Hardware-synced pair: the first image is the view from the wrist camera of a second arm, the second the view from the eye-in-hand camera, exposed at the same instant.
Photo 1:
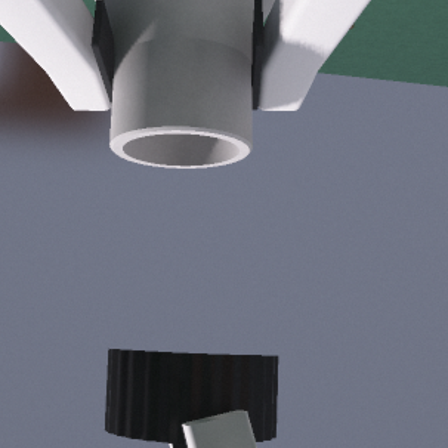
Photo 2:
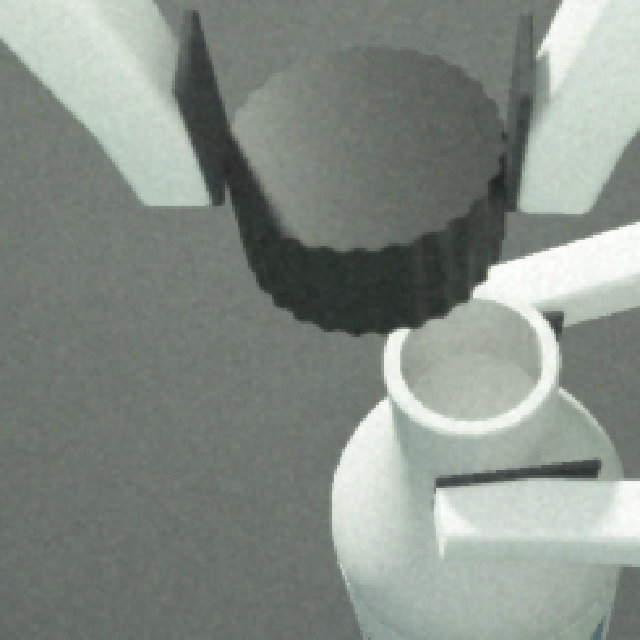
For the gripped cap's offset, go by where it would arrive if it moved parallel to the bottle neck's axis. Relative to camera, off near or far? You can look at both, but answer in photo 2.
Near
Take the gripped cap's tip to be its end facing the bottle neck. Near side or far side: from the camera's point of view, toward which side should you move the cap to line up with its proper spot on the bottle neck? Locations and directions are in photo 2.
Far side
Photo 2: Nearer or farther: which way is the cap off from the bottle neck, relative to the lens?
Nearer
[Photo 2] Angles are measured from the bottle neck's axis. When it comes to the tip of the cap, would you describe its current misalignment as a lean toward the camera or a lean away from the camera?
Toward
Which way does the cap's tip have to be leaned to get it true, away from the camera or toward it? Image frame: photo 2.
Away
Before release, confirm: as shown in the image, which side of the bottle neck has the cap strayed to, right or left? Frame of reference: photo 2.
Left
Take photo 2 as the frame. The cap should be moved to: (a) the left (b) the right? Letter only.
b
